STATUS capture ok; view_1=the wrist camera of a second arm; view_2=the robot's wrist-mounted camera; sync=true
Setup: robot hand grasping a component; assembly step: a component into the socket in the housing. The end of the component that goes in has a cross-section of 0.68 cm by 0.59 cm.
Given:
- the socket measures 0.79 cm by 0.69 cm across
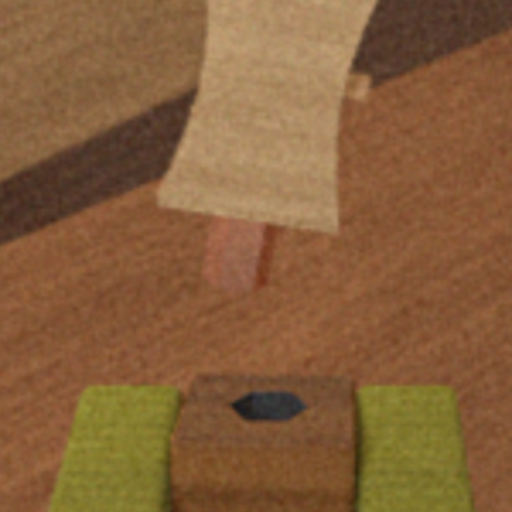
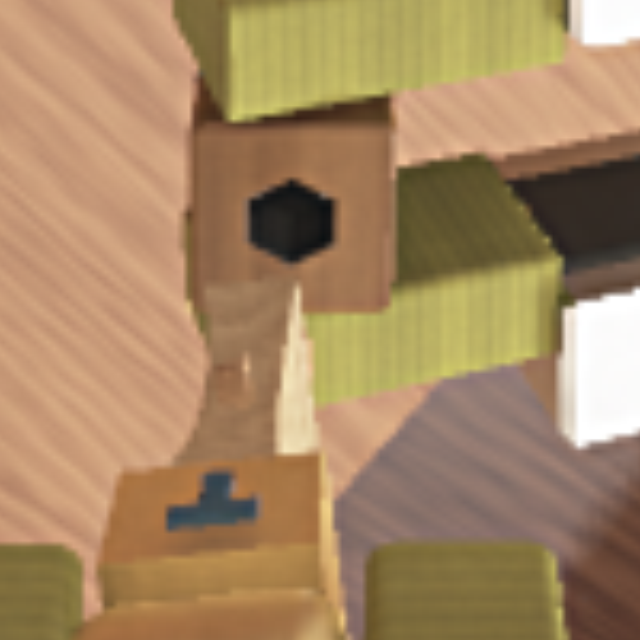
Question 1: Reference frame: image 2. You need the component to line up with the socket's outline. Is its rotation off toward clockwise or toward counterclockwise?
It's off toward counterclockwise.

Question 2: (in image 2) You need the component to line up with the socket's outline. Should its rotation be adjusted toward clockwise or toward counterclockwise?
It should be adjusted toward clockwise.

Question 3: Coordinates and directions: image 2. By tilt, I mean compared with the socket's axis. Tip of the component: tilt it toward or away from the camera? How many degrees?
Toward, 10°

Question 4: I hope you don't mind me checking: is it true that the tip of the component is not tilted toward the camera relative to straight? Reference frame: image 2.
Yes

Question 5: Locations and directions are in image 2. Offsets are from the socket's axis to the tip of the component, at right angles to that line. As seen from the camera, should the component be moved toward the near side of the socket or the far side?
near

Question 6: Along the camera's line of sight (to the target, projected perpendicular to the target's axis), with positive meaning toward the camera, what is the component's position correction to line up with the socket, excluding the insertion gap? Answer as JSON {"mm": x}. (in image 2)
{"mm": 4}

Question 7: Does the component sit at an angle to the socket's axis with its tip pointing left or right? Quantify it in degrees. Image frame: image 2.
right, 2°

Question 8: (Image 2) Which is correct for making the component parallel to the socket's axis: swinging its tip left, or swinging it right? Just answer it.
left
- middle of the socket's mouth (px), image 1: (268, 405)
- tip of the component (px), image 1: (234, 282)
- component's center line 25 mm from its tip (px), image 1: (279, 41)
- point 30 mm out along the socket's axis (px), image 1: (273, 111)
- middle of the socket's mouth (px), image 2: (291, 222)
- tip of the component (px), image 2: (271, 352)
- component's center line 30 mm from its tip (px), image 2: (244, 569)
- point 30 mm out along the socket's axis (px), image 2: (283, 463)
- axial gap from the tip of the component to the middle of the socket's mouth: 12 mm
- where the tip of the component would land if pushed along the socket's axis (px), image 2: (276, 263)
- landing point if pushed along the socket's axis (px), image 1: (232, 399)

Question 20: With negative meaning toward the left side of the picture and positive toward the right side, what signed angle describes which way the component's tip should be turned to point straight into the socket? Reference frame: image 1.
+10°

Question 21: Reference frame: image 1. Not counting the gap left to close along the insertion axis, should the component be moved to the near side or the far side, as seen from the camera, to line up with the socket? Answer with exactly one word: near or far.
near

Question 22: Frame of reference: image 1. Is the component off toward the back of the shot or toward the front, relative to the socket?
Toward the back

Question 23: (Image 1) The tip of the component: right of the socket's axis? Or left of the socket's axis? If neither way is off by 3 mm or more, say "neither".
left

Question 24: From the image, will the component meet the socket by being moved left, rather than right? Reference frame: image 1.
No
